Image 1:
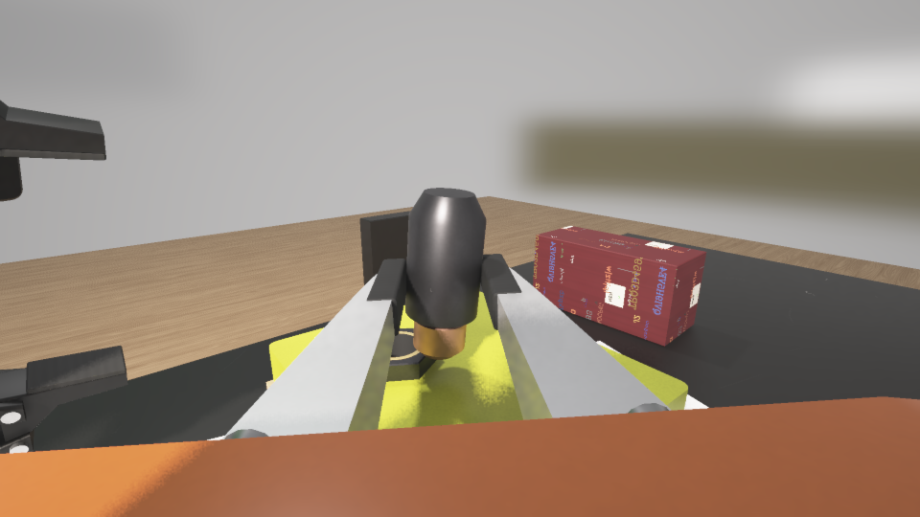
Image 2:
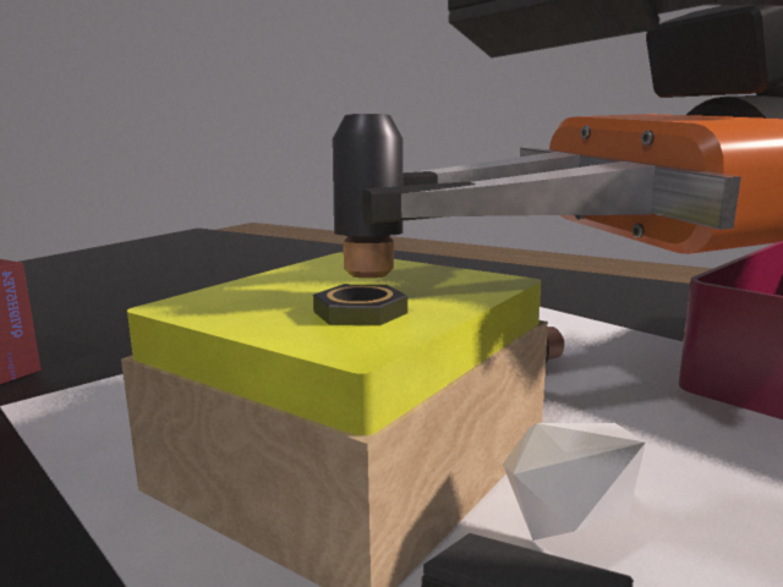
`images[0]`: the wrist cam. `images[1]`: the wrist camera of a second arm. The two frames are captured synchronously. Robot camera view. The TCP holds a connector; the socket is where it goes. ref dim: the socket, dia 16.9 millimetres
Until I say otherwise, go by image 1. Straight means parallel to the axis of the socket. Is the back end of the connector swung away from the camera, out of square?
No
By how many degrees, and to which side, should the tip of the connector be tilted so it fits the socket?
4° to the right
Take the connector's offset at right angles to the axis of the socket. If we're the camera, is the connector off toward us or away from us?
toward us
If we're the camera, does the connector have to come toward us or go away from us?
away from us
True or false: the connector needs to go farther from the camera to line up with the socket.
True
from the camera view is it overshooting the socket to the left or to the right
to the right
